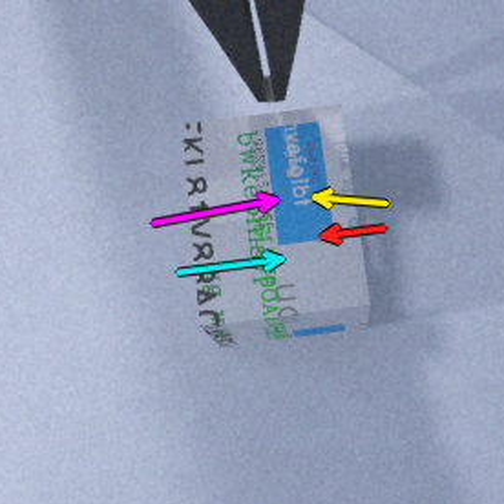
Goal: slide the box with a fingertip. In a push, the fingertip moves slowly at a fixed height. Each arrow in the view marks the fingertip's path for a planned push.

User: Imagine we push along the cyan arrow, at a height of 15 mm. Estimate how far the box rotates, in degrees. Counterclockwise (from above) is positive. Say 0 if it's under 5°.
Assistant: 19
